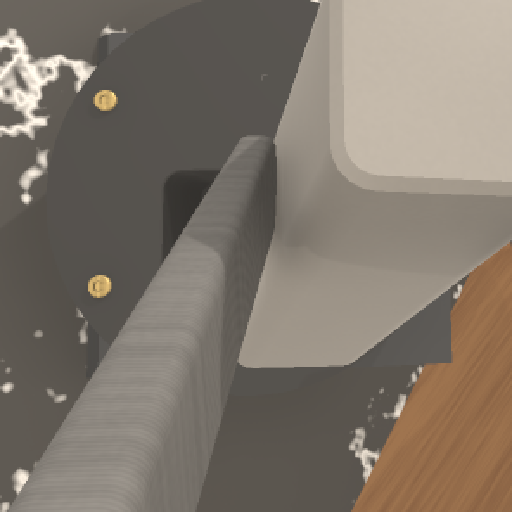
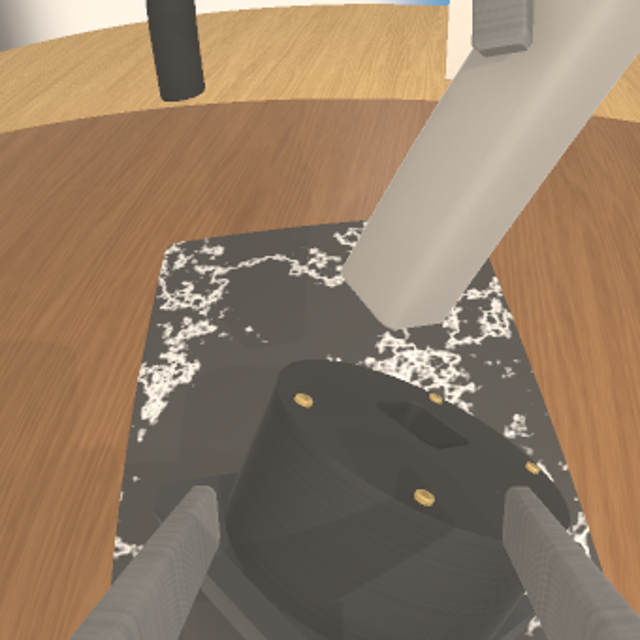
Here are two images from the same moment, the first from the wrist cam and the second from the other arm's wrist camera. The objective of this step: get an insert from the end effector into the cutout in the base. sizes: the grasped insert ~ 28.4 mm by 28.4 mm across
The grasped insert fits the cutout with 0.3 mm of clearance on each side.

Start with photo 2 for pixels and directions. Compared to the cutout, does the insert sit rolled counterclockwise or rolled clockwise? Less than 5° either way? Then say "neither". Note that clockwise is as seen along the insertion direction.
neither
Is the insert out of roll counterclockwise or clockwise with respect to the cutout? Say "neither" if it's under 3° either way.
neither
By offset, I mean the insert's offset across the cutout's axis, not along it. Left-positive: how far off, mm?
28.2 mm
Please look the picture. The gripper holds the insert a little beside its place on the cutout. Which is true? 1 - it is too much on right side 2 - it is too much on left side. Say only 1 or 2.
2
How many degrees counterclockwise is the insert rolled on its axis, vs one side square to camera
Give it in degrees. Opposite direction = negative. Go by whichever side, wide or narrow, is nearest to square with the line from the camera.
-33
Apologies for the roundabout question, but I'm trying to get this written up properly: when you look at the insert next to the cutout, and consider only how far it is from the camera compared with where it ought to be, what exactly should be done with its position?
Move it farther from the camera
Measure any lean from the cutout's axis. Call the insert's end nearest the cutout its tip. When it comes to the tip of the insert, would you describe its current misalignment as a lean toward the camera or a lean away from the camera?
Away
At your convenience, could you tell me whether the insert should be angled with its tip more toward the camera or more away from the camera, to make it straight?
Toward
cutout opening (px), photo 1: (218, 224)
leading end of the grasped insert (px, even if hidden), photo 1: (298, 302)
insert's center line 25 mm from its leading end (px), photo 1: (316, 275)
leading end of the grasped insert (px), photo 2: (391, 298)
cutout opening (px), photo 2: (423, 422)
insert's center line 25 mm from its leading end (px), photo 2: (430, 235)
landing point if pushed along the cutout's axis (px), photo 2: (344, 395)
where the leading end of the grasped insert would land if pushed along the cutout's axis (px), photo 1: (312, 292)
